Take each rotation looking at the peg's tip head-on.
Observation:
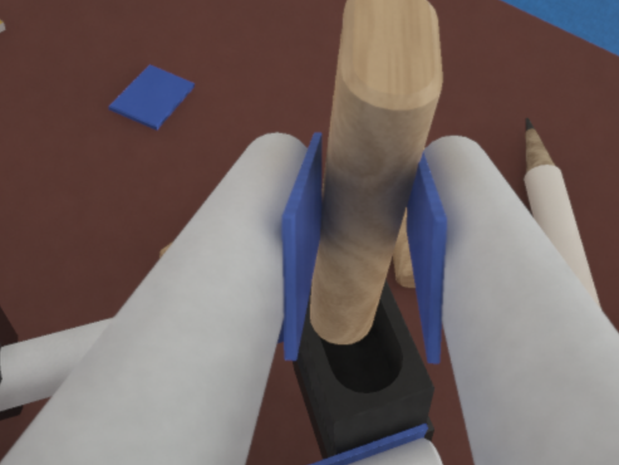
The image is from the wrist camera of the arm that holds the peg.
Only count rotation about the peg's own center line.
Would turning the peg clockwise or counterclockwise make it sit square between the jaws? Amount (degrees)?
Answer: 0°
